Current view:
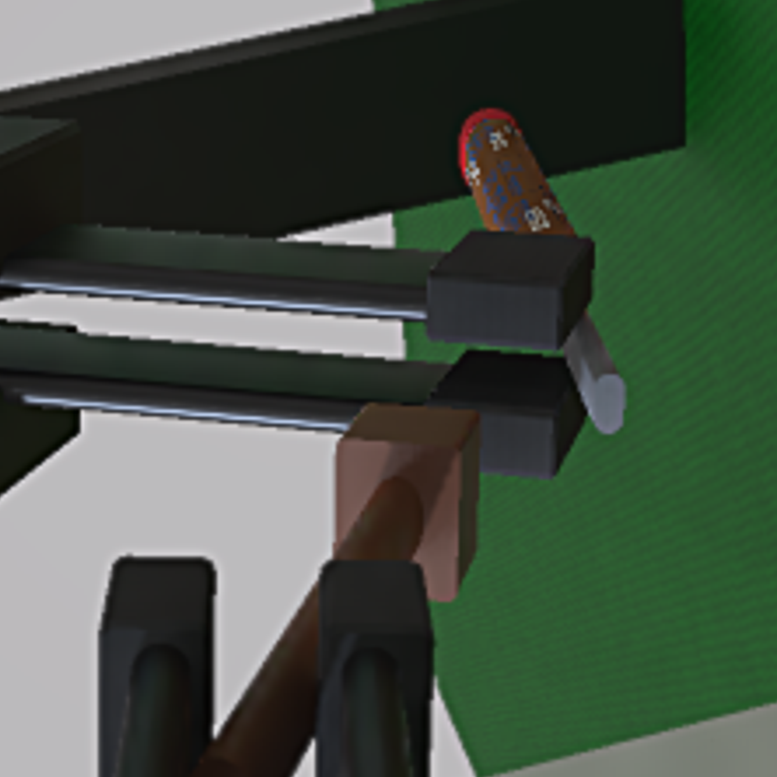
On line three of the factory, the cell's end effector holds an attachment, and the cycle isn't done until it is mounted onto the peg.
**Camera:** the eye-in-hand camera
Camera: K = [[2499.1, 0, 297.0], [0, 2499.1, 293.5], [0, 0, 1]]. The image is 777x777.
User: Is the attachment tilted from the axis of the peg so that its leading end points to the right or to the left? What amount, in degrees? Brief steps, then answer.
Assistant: Leading end at [420, 479]
50 mm back along its center line: [316, 653]
If it were straight, that would be at [452, 668]
The difference has a component of 125.4 px to the left
At about 12.7 px/mm, that's 125.4 / 12.7 = 9.9 mm
Its rear end leans asin(9.9 / 50) = 11° that way, so its leading end points to the right
So: right, 11°
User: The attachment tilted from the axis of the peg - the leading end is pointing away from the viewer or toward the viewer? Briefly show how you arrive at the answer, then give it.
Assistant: Leading end at [420, 479]
50 mm back along its center line: [316, 653]
If it were straight, that would be at [452, 668]
The difference has a component of 47.9 px toward the viewer
At about 12.04 px/mm, that's 47.9 / 12.04 = 4.0 mm
Its rear end leans asin(4.0 / 50) = 5° that way, so its leading end points away from the viewer
So: away
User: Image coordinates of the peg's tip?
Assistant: [609, 403]
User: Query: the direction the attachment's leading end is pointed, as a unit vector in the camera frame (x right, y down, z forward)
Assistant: [0.21, -0.20, 0.96]
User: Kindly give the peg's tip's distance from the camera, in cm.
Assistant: 25.4 cm
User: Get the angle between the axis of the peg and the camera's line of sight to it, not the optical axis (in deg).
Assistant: 17°
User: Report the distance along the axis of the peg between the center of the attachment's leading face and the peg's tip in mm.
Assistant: 8.4 mm
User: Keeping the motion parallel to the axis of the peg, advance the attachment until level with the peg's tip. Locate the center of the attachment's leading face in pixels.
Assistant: [416, 455]
